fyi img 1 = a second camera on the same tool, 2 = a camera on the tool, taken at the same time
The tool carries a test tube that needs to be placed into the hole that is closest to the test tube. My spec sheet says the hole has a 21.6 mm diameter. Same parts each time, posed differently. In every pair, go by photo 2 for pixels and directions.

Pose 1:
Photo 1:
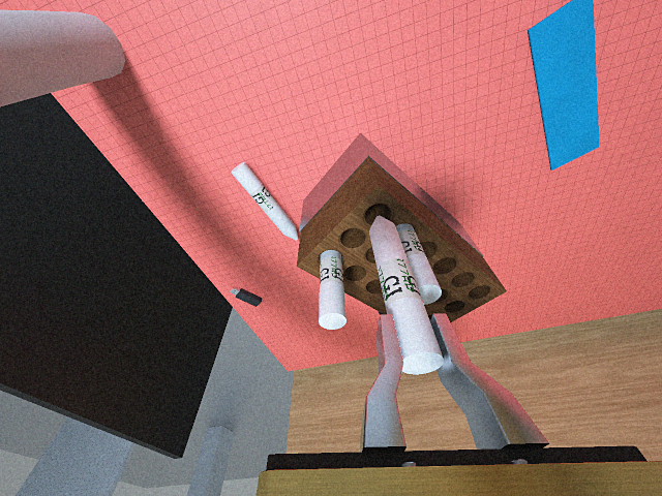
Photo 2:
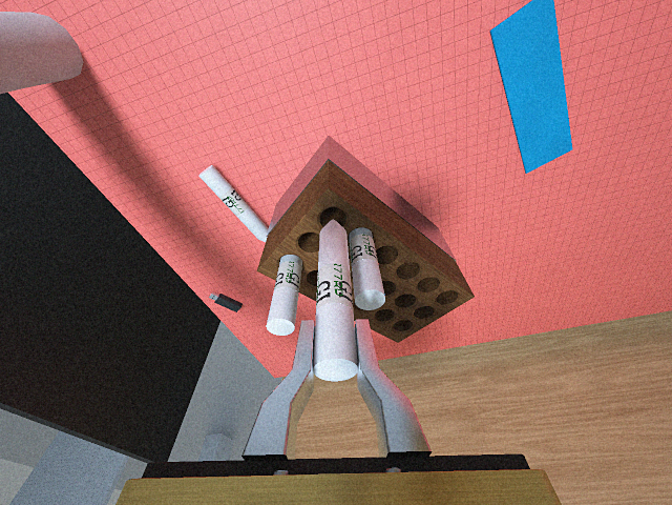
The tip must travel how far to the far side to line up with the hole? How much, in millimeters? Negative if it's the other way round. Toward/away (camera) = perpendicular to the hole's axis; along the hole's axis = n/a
0.0
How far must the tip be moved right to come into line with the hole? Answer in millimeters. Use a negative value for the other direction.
0.0
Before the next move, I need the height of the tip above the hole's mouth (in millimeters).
2.3 mm

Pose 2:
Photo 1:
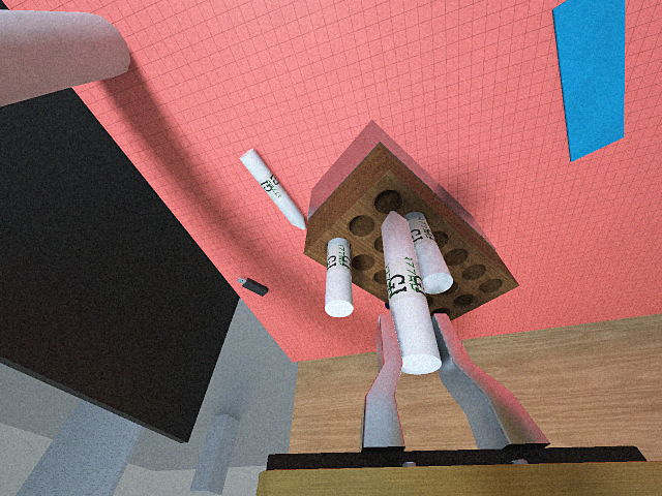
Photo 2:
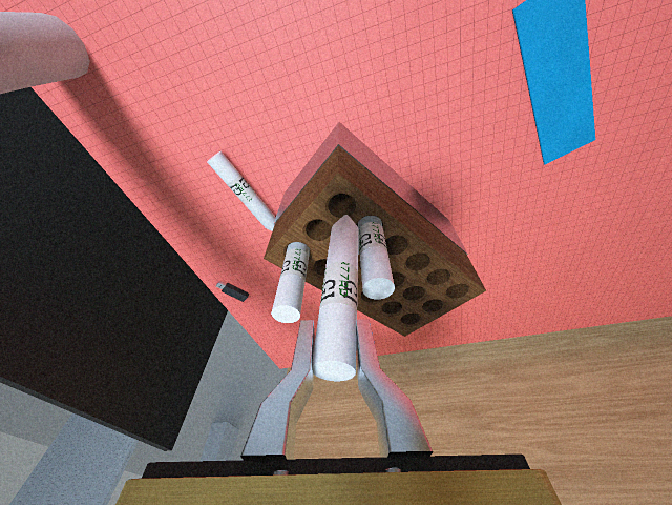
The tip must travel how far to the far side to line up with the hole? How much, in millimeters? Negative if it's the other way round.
-6.5
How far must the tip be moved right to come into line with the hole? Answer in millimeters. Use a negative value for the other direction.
-3.2
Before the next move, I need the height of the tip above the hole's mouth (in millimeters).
3.9 mm

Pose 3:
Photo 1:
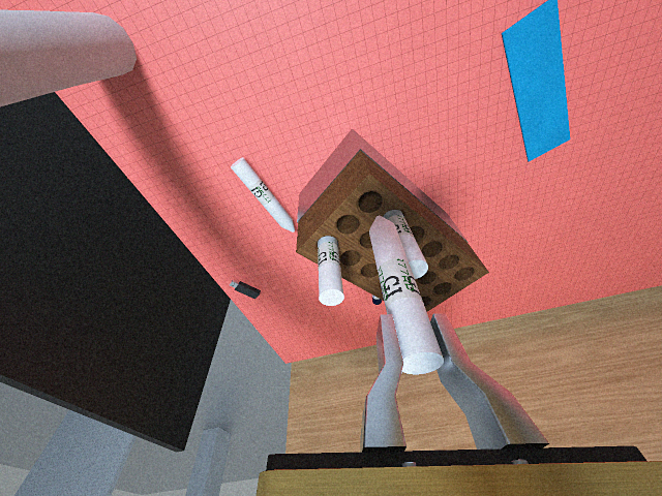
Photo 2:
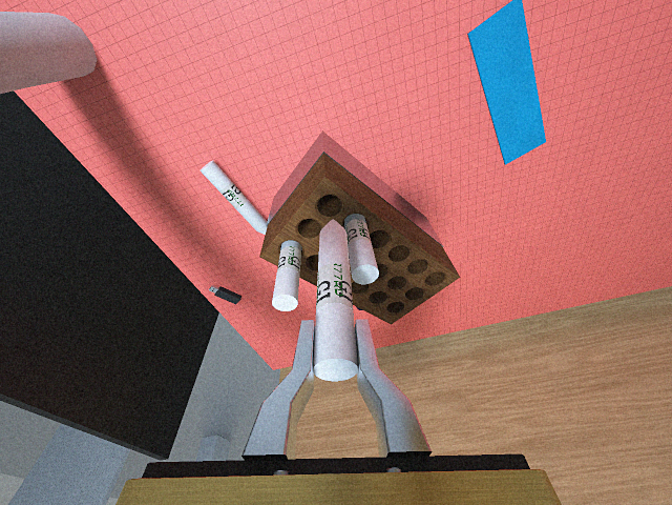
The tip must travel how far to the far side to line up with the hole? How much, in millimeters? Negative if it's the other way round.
2.2
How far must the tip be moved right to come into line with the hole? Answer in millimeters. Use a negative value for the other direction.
-1.8
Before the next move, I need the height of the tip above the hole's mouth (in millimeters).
27.6 mm

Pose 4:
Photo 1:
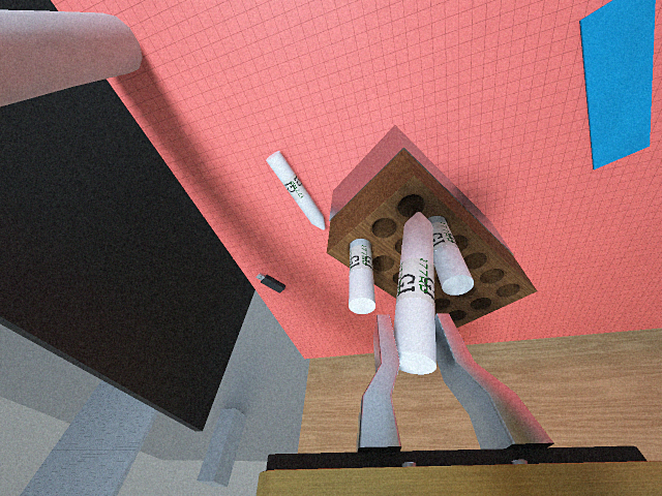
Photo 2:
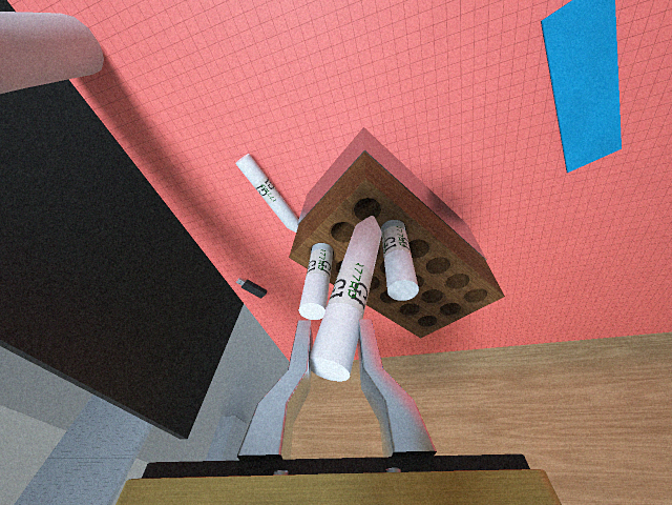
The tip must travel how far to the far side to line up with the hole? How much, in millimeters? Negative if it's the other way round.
1.0
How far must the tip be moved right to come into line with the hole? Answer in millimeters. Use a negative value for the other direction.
-3.1
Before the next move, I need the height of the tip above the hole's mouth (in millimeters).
12.6 mm
